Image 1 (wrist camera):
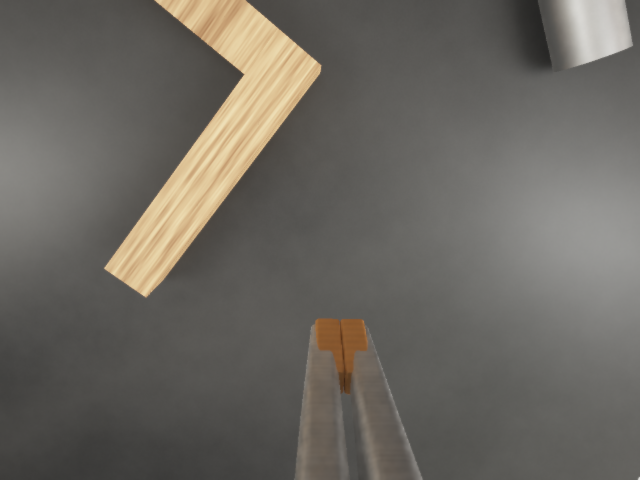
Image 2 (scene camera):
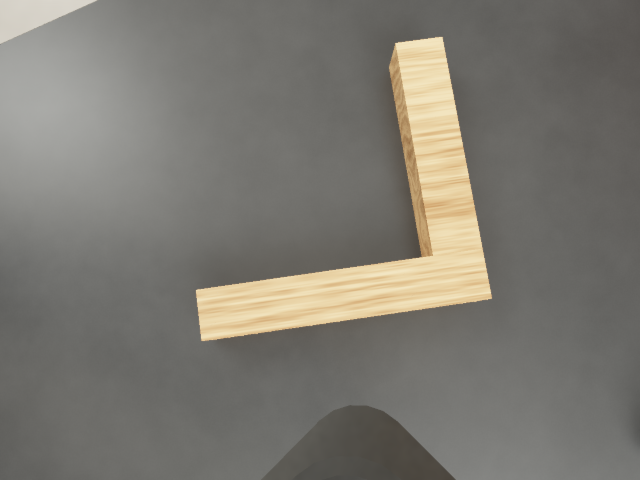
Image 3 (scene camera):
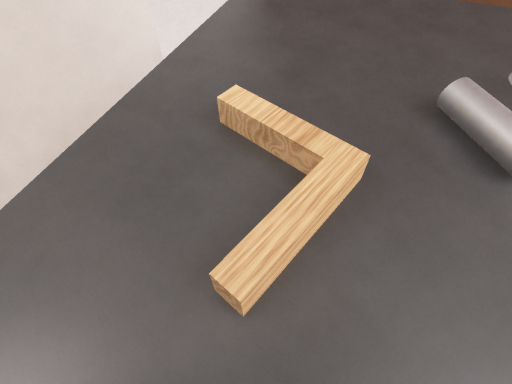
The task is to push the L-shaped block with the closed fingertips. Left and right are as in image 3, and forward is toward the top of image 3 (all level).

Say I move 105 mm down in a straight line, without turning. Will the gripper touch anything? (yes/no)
no
